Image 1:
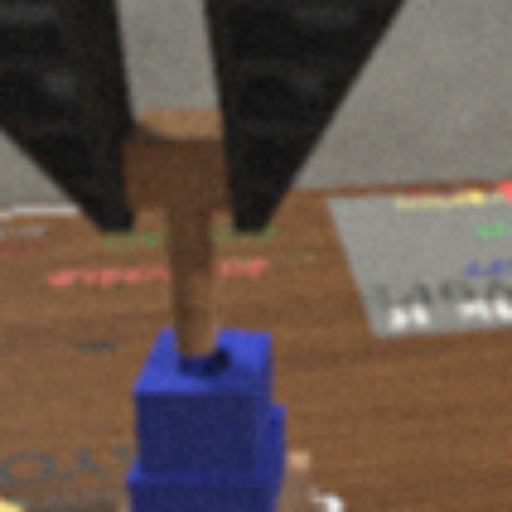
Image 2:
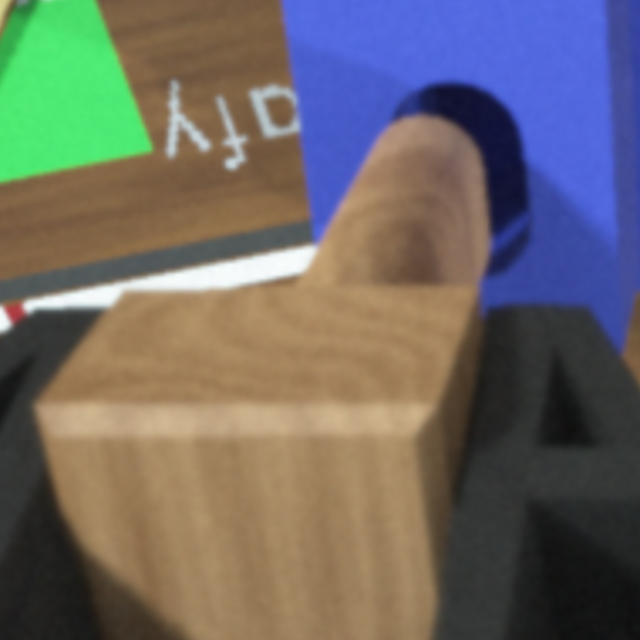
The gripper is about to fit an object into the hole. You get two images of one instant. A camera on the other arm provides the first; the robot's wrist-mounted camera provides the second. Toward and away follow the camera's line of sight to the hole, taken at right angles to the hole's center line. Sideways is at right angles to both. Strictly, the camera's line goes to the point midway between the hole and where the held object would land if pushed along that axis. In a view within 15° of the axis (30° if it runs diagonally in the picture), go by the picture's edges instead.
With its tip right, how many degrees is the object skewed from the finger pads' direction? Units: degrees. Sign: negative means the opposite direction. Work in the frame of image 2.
0
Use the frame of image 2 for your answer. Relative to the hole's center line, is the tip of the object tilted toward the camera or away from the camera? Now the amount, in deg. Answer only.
Toward, 3°
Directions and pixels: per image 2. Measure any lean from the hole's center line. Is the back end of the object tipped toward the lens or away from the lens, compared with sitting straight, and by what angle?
Away from the lens, 3°
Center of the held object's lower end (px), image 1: [197, 340]
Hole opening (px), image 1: [204, 360]
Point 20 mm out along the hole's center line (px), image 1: [199, 262]
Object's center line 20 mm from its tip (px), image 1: [190, 244]
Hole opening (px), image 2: [460, 183]
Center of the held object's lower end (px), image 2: [431, 205]
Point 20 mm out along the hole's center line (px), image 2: [402, 295]
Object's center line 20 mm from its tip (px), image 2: [369, 342]
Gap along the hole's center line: 4.2 mm
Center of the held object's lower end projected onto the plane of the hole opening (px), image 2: [442, 184]
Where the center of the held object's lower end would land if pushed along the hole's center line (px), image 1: [198, 360]
